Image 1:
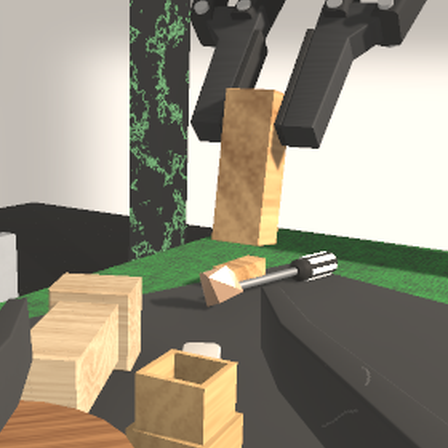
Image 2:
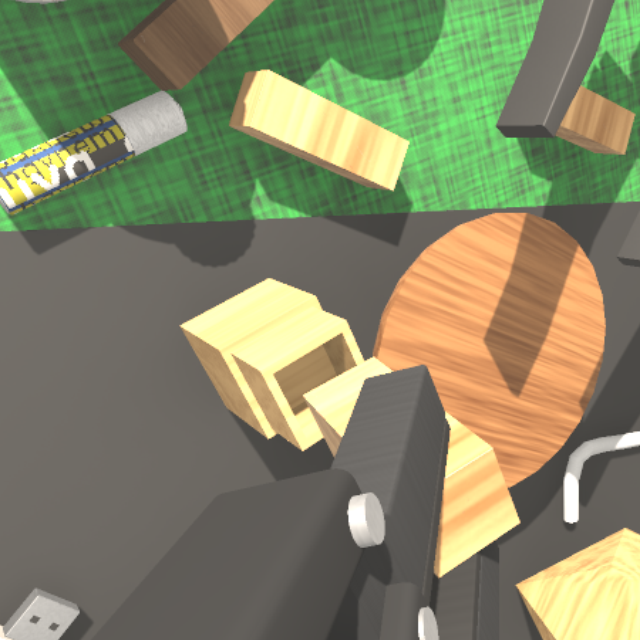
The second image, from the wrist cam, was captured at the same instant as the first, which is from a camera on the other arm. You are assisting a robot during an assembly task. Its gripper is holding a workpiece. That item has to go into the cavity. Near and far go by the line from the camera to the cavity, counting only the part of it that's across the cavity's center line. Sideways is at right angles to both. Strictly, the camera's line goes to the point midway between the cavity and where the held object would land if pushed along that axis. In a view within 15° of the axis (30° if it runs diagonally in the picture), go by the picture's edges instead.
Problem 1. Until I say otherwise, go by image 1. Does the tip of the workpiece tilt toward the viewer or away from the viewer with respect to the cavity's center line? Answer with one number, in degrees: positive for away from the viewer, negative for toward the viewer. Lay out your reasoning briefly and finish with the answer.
If it were straight, the workpiece would be seen about 78° from end-on
It's seen about 85° from end-on
Its rear end leans 85 - 78 = 7° away from the viewer, so its tip points toward the viewer
Answer: -7
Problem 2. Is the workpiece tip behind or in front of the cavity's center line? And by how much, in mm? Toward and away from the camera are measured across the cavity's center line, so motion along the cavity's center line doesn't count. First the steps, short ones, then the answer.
Image 1: tip at (244, 241), cavity at (187, 367)
Image 2: tip at (353, 407), cavity at (324, 385)
Let g be the gap along the axis, d the offset away from image 1's camera, and s the offset to the right in image 1
s ≈ 16.1 mm
In image 1 it looks 37.6 mm out along the axis: 0.93 g + 0.38 d - 0.01 s = 37.6
In image 2 it looks 0.8 mm across the axis (down is positive): 0.99 d - 0.1 s = 0.8
Solving: g = 39.6 mm, d = 2.4 mm
Answer: Behind, 2.4 mm
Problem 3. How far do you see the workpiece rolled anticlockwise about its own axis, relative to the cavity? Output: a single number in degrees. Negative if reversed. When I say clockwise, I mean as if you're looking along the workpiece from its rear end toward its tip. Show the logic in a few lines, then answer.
Across its tip, its midline runs from (221, 238) to (267, 244)
Matched to the cavity, that would run from (221, 238) to (267, 244)
So it's rolled about 0°
Answer: 0
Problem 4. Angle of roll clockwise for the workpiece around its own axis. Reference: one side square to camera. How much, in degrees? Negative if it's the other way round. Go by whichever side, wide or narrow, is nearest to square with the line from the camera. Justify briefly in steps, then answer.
Across its tip, its midline runs from (221, 238) to (267, 244)
Square to the camera, that would run from (219, 239) to (268, 244)
So it's rolled about 22° clockwise
Answer: 22
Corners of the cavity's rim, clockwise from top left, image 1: (144, 371), (174, 352), (228, 363), (201, 384)
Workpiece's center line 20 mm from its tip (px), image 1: (251, 174)
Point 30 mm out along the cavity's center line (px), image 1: (189, 274)
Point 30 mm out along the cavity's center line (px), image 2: (389, 422)
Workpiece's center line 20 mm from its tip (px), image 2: (397, 448)
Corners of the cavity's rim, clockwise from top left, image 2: (272, 373), (342, 332), (371, 396), (306, 439)
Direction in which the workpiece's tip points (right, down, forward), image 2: [-0.53, -0.31, 0.79]
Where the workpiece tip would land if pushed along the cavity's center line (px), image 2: (267, 358)
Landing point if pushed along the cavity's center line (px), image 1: (239, 366)
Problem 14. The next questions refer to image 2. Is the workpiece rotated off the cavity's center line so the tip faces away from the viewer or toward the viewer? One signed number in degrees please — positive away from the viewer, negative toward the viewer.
4
